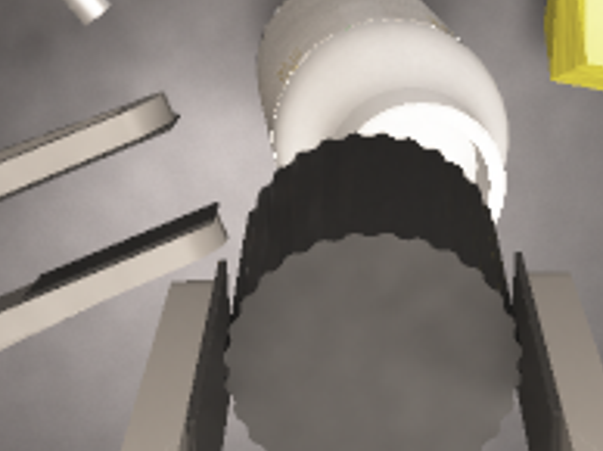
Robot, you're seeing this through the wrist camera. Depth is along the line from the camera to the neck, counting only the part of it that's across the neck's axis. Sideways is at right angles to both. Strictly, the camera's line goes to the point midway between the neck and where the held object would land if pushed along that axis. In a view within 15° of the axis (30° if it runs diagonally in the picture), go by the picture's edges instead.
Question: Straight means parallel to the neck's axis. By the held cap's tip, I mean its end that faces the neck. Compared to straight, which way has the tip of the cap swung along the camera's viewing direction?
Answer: Toward the camera
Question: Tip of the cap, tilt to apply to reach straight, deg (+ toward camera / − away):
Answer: -3°
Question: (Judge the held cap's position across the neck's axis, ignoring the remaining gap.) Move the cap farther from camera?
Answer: Yes
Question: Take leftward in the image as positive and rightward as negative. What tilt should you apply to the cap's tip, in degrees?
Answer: 9°
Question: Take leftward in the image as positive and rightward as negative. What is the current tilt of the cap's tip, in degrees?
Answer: -9°
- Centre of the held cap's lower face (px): (370, 251)
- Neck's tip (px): (420, 189)
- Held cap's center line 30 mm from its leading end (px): (373, 361)
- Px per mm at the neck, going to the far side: 5.8
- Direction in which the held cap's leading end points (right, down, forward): [-0.02, -0.38, 0.93]
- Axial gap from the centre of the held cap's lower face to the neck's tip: 4.00 cm
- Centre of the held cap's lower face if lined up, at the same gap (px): (465, 269)
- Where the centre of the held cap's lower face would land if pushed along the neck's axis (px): (340, 172)
